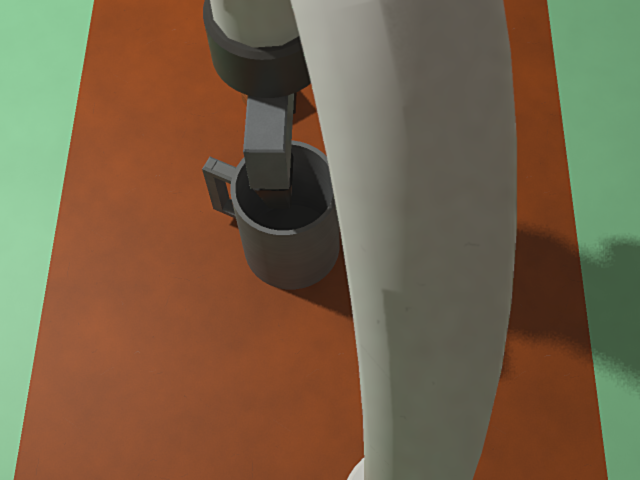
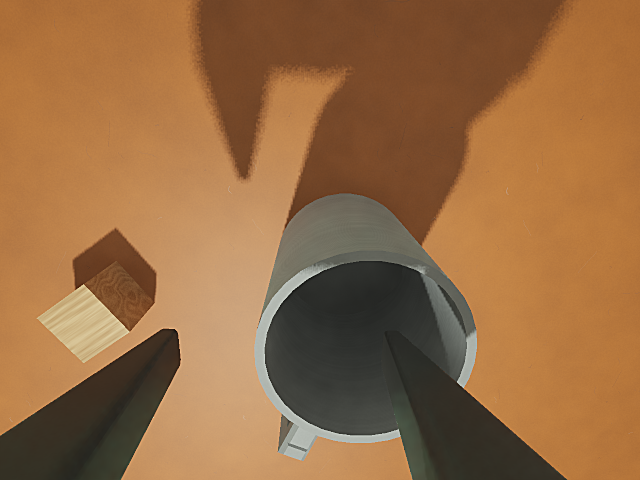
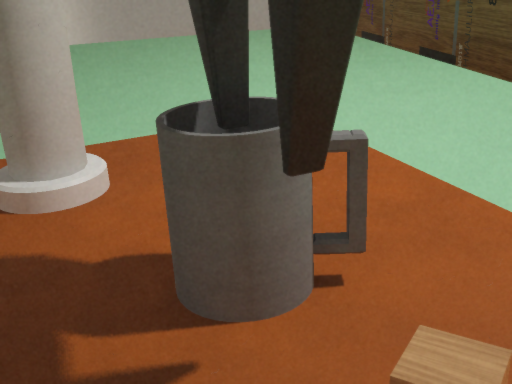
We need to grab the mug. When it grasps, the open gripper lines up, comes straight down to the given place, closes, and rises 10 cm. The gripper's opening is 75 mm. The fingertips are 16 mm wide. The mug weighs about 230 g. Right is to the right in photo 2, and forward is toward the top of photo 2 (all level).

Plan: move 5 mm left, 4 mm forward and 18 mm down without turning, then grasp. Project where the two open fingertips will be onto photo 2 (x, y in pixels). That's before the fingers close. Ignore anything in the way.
(180, 313) and (362, 315)

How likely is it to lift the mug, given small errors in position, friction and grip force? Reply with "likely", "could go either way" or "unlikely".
likely
